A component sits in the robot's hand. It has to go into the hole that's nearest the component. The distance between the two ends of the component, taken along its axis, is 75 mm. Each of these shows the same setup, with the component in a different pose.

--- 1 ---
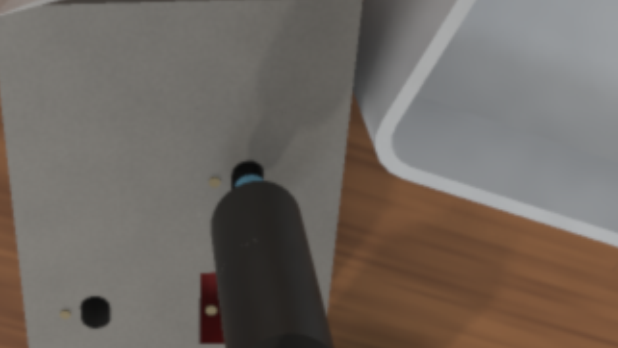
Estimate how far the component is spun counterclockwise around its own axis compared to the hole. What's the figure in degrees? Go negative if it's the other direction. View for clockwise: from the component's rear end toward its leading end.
0

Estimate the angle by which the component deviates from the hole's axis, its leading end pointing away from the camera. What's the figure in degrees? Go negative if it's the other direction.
0
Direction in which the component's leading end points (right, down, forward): [-0.02, -0.54, 0.84]
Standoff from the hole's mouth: 3.6 mm

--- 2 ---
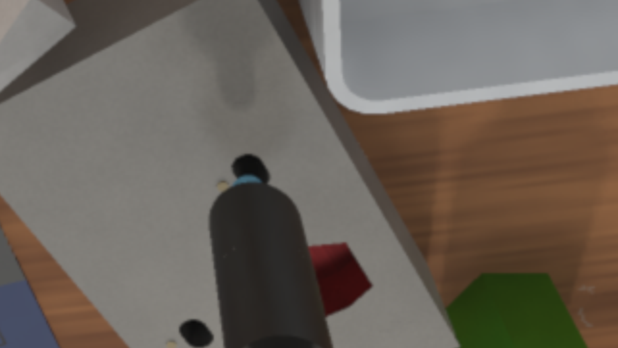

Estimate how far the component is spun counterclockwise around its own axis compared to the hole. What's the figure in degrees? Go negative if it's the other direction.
-7

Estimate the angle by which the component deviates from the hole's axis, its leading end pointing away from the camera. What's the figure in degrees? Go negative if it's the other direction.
0
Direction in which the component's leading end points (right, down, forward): [-0.02, -0.54, 0.84]
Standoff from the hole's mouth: 8.5 mm
